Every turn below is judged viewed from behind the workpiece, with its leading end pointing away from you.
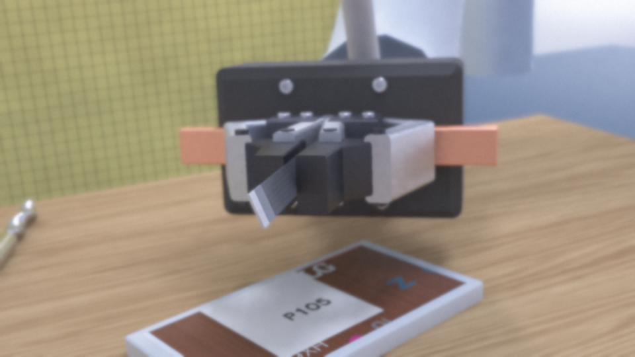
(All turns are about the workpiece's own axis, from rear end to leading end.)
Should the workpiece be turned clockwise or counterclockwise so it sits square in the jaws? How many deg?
22.6° counterclockwise
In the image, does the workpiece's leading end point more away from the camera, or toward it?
Toward
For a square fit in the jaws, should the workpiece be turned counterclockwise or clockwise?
Counterclockwise
